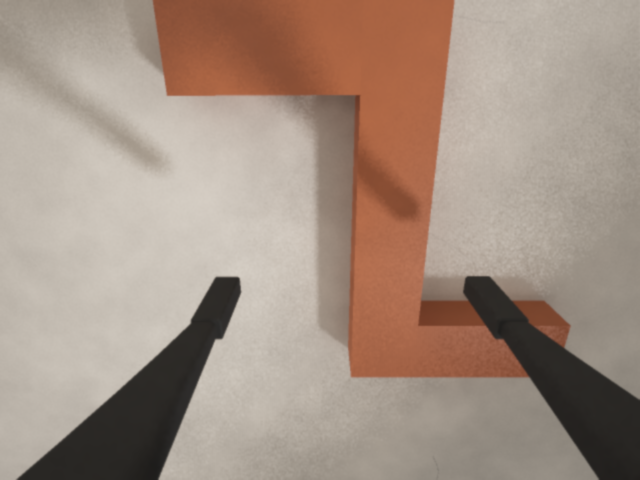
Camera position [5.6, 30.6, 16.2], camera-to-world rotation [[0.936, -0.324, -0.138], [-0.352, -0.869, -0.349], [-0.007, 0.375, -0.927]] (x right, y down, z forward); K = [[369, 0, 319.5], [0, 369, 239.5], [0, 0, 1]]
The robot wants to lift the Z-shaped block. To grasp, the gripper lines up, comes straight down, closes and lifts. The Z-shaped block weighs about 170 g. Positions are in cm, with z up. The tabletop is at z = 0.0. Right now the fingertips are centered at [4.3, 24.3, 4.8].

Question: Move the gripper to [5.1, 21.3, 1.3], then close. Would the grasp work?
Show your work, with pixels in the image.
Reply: Open fingertips: [298, 297] and [467, 297]
Their height above the table: 1.3 cm
Way in: clear.
The fingers overlap it by 0.8 cm from their tips.
Width at the pads: 2.8 cm
Once gripped, the pads press on it head-on.
Weight: about 170 g
Center of mass: [388, 216], 3.9 cm horizontally from the middle of where it's gripped
The pads can hold that.
Answer: Yes

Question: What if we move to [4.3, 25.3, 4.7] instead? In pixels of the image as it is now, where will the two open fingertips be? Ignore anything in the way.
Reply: [228, 259] and [456, 258]

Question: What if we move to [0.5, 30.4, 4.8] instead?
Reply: [42, 159] and [295, 157]
